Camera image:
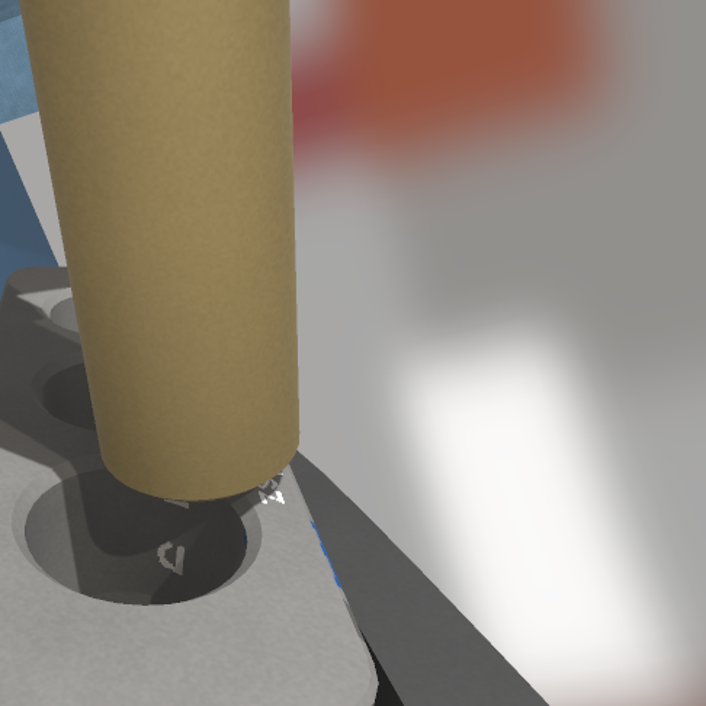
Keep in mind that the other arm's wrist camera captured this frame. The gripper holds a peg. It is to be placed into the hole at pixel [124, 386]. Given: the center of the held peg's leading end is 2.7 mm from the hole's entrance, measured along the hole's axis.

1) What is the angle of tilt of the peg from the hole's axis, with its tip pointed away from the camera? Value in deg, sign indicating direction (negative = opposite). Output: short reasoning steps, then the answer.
If it were straight, the peg would be seen about 59° from end-on
It's seen about 54° from end-on
Its back end leans 59 - 54 = 5° nearer to the camera, so its tip points further from the camera
Final answer: 5
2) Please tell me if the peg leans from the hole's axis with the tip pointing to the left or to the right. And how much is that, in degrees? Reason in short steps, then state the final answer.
Tip at [198, 447]
50 mm back along its center line: [163, 105]
If it were straight, that would be at [234, 96]
The difference has a component of 70.4 px to the left
At about 8.38 px/mm, that's 70.4 / 8.38 = 8.4 mm
Its back end leans asin(8.4 / 50) = 10° that way, so its tip points to the right
Final answer: Right, 10 degrees
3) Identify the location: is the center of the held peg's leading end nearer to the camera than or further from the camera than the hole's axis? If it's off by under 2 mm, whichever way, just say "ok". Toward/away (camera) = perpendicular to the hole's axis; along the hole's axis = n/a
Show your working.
Tip at [198, 447], hole at [124, 386]
Gap along the axis ≈ 2.7 mm
Pushed straight in, it lands at [197, 461]
Its miss has a component of 69.0 px nearer to the camera
Scale that way ≈ 2.96 px/mm
Offset = 69.0 / 2.96 = 23.3 mm
Final answer: Nearer
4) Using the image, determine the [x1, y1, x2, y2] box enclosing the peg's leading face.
[115, 401, 285, 501]
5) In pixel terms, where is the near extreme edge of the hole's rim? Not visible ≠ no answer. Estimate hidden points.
[117, 428]
